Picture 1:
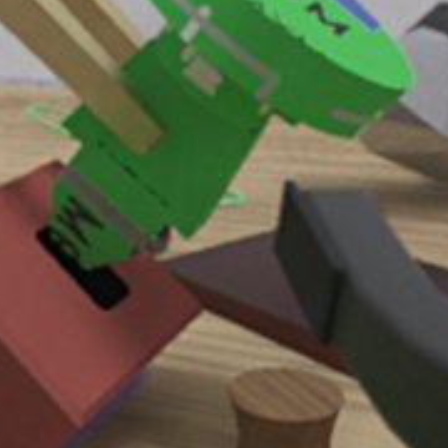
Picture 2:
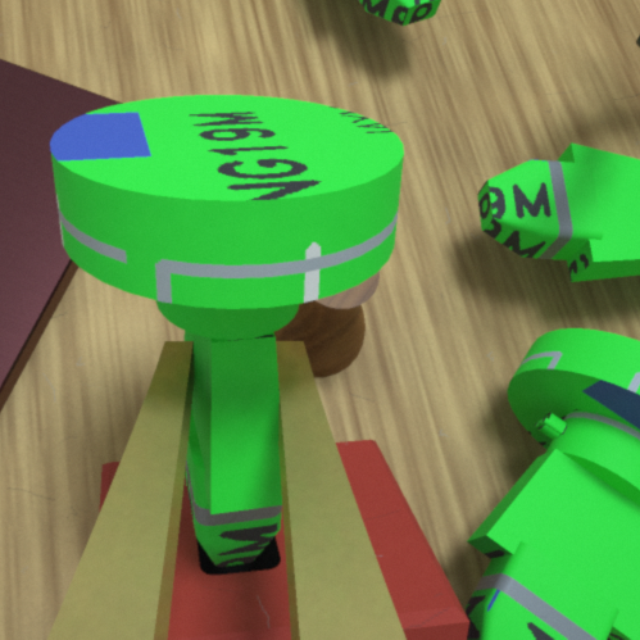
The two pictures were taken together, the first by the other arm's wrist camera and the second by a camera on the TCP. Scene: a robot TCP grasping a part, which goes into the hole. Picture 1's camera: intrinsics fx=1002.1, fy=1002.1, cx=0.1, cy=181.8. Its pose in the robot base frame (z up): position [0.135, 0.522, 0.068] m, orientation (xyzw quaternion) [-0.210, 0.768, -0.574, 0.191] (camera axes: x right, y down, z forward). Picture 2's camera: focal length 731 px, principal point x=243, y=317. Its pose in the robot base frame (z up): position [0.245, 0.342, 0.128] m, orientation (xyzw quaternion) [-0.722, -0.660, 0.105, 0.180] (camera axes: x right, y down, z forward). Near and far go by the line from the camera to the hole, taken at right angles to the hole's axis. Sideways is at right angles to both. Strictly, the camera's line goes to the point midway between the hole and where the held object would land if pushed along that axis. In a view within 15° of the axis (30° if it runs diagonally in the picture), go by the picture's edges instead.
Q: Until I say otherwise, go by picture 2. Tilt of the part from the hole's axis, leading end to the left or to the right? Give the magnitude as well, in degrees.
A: 0°
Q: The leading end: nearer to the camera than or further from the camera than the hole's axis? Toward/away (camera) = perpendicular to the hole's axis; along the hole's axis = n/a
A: nearer
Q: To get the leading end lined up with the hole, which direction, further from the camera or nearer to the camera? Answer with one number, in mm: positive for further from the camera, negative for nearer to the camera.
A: 4
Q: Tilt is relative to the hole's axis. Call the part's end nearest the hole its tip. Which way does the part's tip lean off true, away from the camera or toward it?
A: Away
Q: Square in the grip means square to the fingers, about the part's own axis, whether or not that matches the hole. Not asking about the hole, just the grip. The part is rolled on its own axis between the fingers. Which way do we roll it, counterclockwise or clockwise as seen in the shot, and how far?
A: Clockwise, 11°
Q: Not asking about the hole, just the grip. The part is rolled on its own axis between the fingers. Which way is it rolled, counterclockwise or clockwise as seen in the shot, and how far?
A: Counterclockwise, 11°
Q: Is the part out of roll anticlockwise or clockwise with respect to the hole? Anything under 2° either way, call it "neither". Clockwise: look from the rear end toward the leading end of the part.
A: anticlockwise
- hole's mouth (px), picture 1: x=83, y=263
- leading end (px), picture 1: x=74, y=245
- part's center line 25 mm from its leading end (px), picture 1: x=143, y=161
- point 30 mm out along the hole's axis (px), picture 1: x=172, y=165
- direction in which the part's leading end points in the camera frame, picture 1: [-0.49, 0.68, 0.55]
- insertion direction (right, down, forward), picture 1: [-0.51, 0.65, 0.55]
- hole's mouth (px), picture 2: x=233, y=526
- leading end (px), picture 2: x=229, y=539
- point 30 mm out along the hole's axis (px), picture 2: x=231, y=376
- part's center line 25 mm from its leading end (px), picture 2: x=228, y=418
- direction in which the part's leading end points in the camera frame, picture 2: [0.00, 0.89, 0.46]
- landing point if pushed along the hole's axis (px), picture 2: x=229, y=543
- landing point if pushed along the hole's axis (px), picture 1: x=72, y=247
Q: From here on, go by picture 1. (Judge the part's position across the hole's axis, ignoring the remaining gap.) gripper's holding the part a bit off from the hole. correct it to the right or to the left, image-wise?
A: to the right
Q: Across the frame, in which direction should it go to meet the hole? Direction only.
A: right
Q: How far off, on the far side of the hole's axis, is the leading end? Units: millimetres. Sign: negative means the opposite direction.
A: 2
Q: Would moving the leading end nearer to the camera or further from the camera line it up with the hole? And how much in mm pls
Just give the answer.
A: 2 mm nearer
